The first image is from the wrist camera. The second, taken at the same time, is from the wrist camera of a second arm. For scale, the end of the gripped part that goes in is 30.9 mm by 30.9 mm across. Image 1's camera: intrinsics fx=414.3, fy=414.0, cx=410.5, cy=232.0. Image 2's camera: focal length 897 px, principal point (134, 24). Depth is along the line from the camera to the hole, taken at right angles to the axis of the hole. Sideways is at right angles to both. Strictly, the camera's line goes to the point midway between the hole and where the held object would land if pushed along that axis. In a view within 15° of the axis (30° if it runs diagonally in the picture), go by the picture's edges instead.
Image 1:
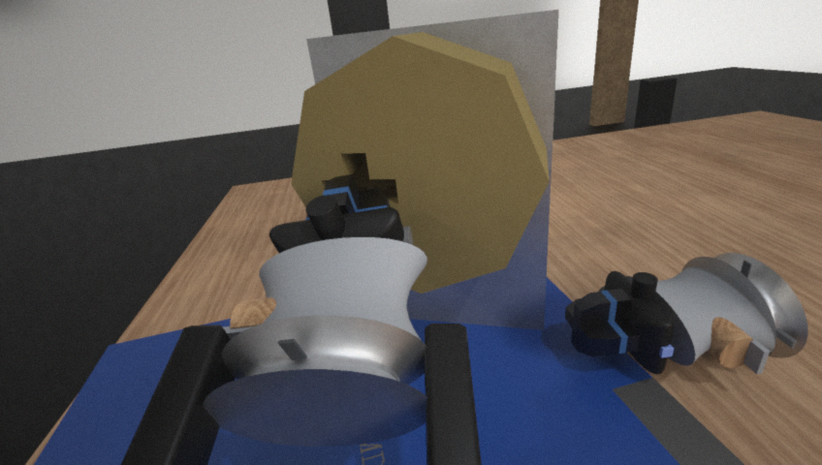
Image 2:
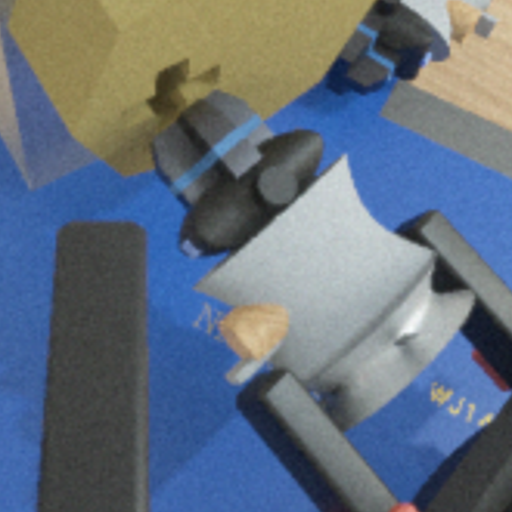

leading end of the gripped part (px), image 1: (352, 198)
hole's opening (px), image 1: (359, 191)
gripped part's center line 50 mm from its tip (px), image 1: (336, 300)
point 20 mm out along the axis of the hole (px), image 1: (340, 211)
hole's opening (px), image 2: (171, 97)
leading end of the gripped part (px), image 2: (182, 116)
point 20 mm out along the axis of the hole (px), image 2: (208, 150)
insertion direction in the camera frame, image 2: [-0.49, -0.69, 0.54]
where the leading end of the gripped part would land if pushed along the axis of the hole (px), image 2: (170, 98)
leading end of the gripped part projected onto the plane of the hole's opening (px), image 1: (359, 192)
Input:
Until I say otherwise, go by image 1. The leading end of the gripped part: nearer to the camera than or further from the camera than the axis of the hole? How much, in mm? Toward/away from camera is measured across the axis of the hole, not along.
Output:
further, 0.5 mm
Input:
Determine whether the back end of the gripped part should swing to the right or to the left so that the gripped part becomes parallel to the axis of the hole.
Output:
left
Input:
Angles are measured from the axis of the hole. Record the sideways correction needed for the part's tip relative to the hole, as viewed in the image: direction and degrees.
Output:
Right, 22°
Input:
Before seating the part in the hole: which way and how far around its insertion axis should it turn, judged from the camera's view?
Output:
clockwise 3°
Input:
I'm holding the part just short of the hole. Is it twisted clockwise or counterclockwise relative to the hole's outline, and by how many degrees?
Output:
Counterclockwise, 3 degrees.
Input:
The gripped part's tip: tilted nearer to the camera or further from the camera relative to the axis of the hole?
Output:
nearer
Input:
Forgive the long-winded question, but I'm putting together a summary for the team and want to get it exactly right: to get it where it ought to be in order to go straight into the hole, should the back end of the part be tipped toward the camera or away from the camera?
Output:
Toward
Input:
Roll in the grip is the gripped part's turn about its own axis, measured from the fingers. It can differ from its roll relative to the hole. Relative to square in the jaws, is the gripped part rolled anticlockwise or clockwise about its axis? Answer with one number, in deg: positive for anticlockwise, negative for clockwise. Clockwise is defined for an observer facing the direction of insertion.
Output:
11
